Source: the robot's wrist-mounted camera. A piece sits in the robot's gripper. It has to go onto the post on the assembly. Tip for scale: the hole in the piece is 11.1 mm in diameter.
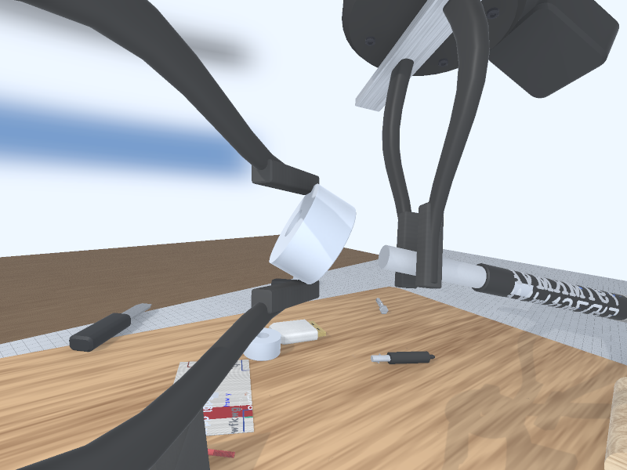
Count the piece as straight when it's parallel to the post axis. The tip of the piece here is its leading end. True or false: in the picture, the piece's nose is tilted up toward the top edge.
False
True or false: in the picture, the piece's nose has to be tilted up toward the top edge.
True
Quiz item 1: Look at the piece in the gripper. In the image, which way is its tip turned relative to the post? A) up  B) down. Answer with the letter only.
B
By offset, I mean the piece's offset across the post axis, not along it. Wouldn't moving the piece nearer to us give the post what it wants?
No
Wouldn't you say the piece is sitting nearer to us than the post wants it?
Yes
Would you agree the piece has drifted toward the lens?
Yes
